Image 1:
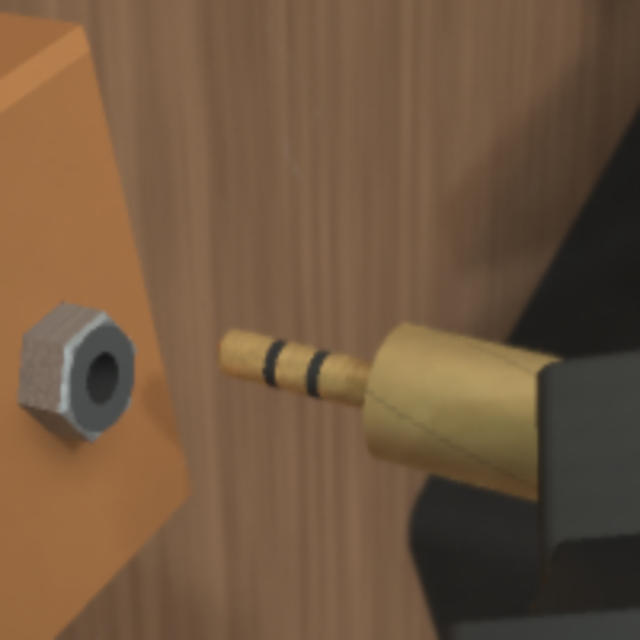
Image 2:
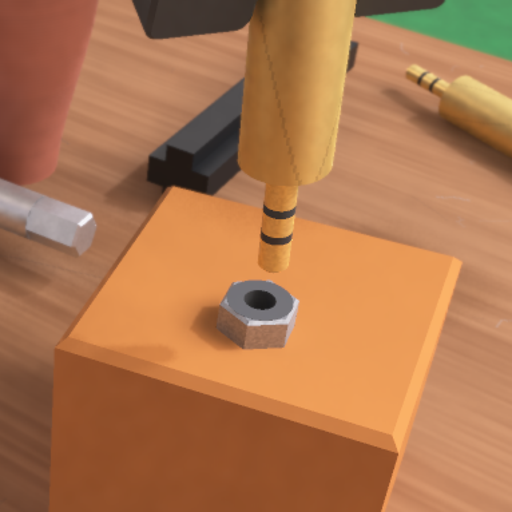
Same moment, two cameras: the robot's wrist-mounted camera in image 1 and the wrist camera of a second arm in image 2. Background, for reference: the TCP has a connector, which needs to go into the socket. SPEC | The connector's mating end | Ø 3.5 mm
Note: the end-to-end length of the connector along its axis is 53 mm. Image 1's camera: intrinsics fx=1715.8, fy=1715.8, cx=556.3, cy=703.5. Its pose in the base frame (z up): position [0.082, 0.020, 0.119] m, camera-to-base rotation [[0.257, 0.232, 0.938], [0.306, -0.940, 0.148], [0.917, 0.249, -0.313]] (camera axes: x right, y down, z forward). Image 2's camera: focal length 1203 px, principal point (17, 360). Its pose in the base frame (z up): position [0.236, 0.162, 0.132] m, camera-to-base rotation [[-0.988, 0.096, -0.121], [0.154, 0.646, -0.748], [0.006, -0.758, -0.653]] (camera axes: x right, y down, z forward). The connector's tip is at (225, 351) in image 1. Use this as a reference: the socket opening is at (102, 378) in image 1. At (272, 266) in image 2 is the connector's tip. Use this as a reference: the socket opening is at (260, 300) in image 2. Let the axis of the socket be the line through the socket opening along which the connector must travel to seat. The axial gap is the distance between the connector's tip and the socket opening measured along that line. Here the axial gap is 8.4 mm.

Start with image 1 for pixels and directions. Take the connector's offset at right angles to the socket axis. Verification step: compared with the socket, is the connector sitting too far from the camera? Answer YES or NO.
YES
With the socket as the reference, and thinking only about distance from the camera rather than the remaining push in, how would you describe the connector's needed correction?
Closer to the camera
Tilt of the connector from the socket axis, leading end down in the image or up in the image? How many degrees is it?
1.4° up
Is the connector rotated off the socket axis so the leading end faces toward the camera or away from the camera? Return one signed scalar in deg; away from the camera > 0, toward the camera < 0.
-2.6
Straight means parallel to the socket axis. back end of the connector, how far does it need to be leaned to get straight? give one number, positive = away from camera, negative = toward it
-2.6°
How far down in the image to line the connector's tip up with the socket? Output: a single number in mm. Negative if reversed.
4
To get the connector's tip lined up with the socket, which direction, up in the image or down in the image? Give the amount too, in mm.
4 mm down
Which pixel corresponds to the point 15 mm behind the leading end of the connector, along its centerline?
(407, 395)
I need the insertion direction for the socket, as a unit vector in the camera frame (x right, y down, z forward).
[-0.92, -0.25, 0.31]
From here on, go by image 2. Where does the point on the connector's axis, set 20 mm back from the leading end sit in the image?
(290, 110)
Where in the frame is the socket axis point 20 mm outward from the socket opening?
(284, 158)
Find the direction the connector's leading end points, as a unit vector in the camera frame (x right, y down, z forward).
[0.05, 0.76, 0.65]
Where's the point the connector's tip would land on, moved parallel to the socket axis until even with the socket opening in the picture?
(262, 323)
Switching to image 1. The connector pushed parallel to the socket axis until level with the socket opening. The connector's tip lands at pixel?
(130, 330)
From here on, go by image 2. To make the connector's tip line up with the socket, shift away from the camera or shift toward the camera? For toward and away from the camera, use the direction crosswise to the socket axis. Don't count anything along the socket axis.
away
